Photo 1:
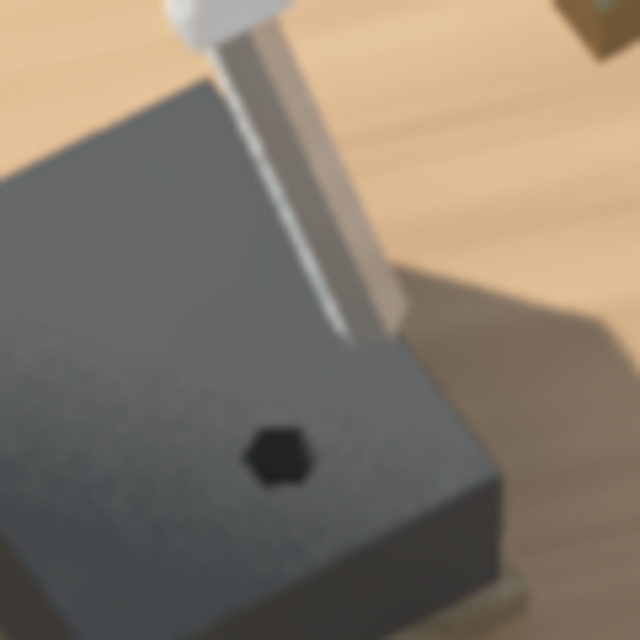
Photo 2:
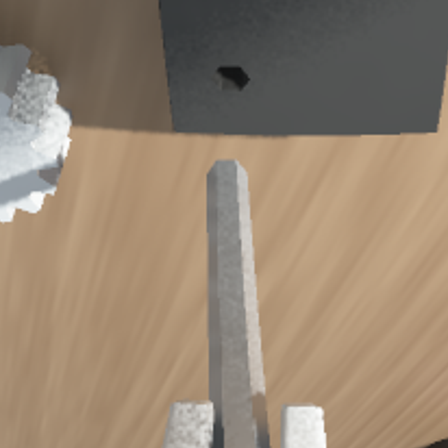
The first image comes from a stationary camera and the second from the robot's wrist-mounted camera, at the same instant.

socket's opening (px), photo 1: [281, 456]
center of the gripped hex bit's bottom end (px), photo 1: [371, 315]
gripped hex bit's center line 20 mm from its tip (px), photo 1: [297, 156]
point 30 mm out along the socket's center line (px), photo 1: [283, 201]
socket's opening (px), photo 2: [230, 78]
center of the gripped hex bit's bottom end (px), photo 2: [226, 171]
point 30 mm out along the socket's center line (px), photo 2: [212, 252]
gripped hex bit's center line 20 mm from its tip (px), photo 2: [231, 270]
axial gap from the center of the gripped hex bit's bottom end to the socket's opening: 11.5 mm
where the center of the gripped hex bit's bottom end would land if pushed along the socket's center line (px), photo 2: [232, 112]
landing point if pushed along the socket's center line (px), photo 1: [369, 411]
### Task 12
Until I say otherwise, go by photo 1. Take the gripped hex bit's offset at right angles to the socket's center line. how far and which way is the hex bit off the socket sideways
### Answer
5.9 mm right
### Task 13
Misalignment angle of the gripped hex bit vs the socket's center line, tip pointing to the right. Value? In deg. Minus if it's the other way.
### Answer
14.5
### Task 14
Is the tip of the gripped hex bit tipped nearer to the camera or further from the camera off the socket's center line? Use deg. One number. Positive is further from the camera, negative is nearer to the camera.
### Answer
2.3
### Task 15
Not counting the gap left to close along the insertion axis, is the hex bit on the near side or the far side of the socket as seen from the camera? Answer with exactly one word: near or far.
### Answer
far
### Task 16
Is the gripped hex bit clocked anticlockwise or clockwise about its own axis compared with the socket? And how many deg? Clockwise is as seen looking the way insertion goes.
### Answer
0.6 degrees anticlockwise
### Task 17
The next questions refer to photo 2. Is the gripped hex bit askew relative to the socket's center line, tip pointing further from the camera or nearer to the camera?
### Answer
further
